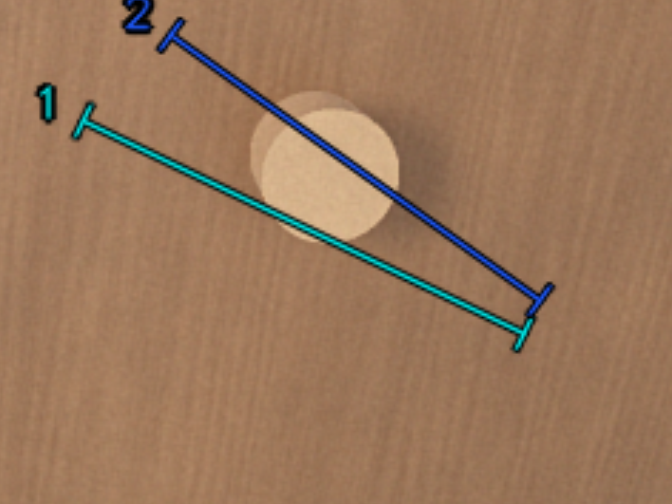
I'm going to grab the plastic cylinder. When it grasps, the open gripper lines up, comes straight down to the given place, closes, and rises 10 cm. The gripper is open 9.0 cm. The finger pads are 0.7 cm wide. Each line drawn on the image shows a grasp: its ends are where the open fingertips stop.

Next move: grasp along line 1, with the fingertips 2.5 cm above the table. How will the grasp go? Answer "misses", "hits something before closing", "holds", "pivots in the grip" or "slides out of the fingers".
misses
